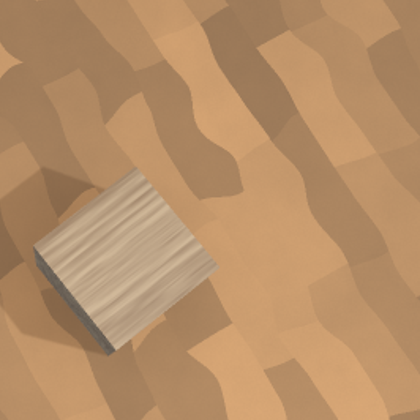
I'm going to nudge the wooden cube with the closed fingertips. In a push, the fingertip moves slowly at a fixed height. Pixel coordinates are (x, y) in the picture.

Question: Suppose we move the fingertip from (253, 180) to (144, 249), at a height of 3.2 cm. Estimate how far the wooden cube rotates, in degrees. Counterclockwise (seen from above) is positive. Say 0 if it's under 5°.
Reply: 0
